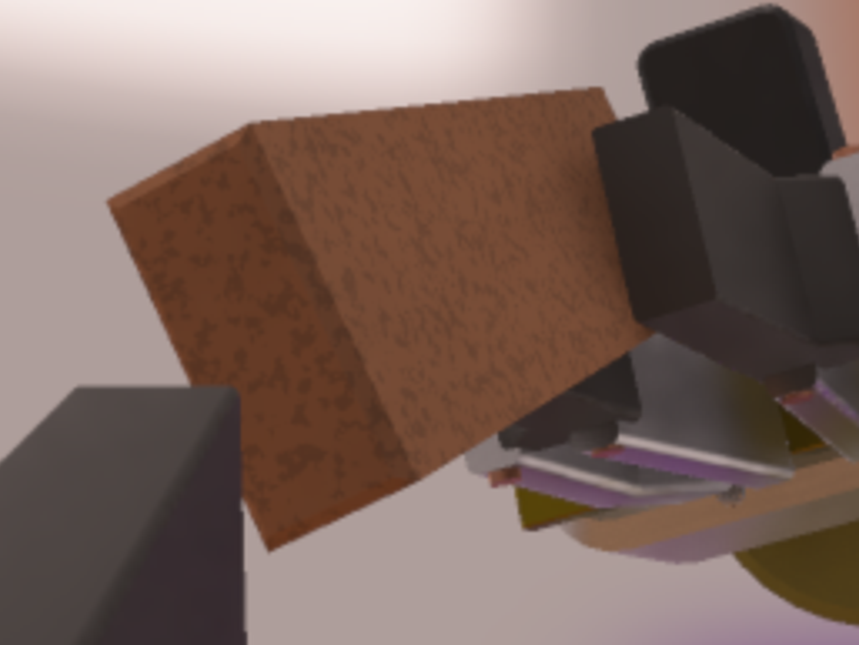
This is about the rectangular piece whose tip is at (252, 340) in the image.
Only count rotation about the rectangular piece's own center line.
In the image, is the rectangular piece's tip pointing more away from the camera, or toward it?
Toward
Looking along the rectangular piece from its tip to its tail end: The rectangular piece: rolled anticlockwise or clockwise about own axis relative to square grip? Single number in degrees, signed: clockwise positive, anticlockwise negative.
-9
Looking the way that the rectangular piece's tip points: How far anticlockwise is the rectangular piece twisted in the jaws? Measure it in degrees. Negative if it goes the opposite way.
-9
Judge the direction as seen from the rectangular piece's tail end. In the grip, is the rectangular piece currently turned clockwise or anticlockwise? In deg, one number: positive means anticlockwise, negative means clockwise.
-9
